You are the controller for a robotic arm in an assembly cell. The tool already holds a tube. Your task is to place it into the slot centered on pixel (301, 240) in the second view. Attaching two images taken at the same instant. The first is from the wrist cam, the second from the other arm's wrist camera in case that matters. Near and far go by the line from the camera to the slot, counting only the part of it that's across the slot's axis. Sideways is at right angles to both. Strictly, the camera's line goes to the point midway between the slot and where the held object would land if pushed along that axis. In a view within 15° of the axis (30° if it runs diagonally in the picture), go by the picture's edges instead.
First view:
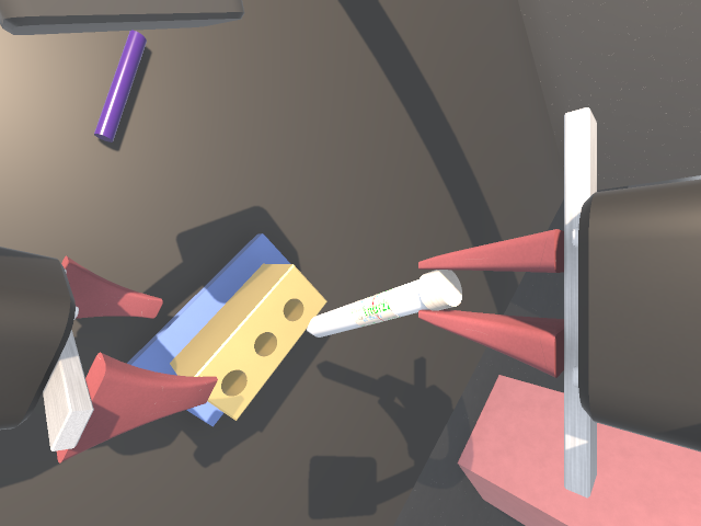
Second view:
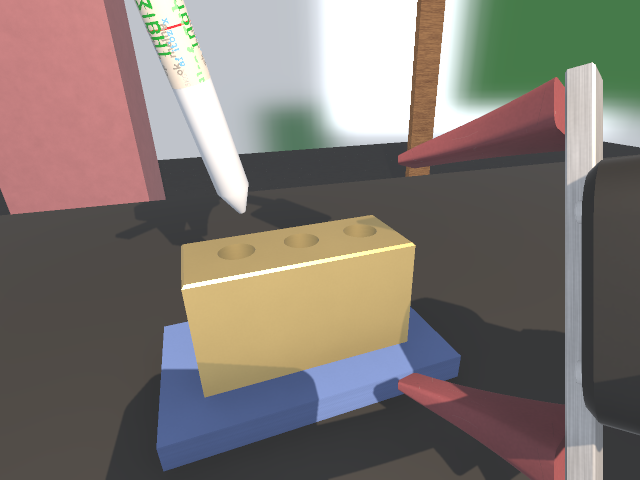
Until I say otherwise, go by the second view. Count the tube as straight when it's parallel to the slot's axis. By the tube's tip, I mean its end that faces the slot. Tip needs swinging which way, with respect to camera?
Toward the camera.

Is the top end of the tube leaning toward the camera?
Yes

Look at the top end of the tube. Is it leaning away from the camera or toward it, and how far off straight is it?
Toward the camera, 15 degrees

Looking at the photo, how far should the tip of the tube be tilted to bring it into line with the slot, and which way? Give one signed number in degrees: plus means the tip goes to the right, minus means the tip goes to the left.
-11°

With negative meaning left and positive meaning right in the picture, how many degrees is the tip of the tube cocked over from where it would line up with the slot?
11°

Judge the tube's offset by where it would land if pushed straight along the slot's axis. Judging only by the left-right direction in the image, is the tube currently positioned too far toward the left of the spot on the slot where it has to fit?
Yes

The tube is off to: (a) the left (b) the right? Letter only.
a

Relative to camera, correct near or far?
Near

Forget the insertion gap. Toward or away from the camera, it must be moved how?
Toward the camera

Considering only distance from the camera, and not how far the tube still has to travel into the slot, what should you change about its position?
Move it closer to the camera
